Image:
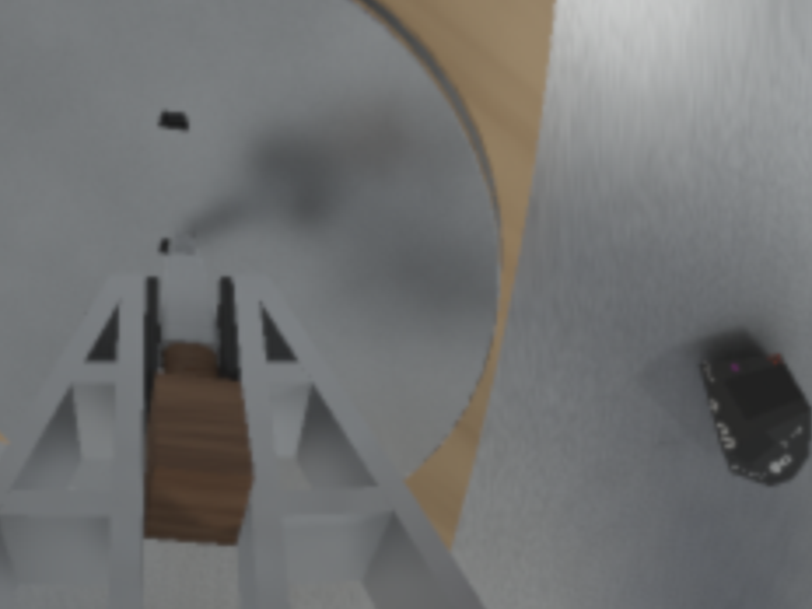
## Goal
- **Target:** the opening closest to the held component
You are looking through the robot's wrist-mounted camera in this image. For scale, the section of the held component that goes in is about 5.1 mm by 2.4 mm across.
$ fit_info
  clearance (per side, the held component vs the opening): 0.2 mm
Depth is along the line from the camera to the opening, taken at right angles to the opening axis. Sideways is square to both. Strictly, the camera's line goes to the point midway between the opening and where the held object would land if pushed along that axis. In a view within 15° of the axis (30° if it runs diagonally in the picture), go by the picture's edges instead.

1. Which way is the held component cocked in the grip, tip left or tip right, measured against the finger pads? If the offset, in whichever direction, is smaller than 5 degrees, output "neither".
neither
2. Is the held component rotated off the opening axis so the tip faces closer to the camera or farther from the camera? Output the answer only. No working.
farther
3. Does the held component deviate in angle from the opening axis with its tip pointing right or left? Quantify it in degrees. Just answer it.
left, 17 degrees
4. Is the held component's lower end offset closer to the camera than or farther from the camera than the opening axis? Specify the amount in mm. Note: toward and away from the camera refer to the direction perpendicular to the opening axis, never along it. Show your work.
Tip at (183, 236), opening at (173, 247)
Gap along the axis ≈ 0.5 mm
Pushed straight in, it lands at (184, 235)
Its miss has a component of 16.8 px closer to the camera
Scale that way ≈ 4.62 px/mm
Offset = 16.8 / 4.62 = 3.6 mm
Answer: closer, 3.6 mm
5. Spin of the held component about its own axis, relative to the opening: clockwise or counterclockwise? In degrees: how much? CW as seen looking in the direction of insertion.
Hard to tell from this view: probably between 27 degrees clockwise and 9 degrees counterclockwise. A closer look or another angle would help.
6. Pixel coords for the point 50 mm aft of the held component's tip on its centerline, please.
(191, 391)
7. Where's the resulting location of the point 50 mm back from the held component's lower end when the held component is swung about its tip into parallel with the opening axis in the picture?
(54, 377)
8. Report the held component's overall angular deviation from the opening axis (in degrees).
22 degrees
